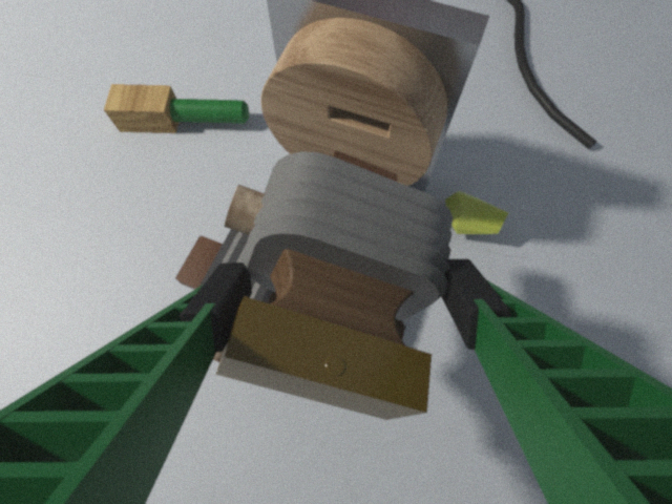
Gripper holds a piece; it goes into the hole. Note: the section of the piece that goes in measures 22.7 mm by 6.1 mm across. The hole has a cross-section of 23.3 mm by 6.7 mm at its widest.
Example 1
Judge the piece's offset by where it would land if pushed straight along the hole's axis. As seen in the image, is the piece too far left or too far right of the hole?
Too far right
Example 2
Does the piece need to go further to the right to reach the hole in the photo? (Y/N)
N
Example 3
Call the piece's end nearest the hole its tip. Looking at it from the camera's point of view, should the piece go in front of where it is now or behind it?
behind
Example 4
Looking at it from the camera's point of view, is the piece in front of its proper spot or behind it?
front
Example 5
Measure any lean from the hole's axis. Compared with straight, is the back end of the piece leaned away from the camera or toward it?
Toward the camera
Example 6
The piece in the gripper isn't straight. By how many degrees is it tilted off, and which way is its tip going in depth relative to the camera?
9°, tip away from the camera
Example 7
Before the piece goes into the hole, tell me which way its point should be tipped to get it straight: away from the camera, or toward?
Toward
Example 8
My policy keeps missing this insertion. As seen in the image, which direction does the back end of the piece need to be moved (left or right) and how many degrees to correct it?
Left, 8 degrees
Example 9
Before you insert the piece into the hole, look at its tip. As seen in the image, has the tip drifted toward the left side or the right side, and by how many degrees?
The left side, 8 degrees
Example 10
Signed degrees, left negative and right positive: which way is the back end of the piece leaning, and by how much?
+8°
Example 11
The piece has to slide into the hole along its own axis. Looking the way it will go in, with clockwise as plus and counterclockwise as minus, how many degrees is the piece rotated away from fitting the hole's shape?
+17°
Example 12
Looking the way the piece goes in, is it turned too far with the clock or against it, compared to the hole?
With it
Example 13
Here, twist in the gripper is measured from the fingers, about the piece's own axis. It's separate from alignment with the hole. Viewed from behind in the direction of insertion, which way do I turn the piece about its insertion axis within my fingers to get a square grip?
Anticlockwise
